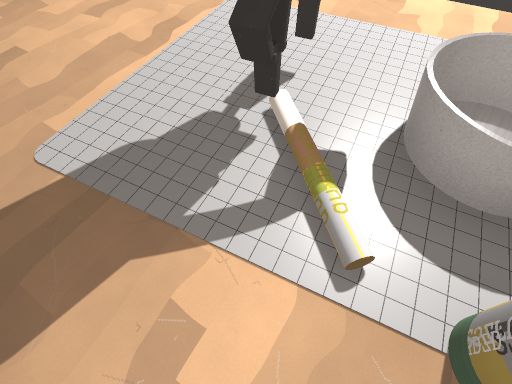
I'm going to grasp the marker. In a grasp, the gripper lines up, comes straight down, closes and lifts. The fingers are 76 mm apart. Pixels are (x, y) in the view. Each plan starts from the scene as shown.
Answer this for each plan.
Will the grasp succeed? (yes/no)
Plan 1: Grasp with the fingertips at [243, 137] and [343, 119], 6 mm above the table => yes
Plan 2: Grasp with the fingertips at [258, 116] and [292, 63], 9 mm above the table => no
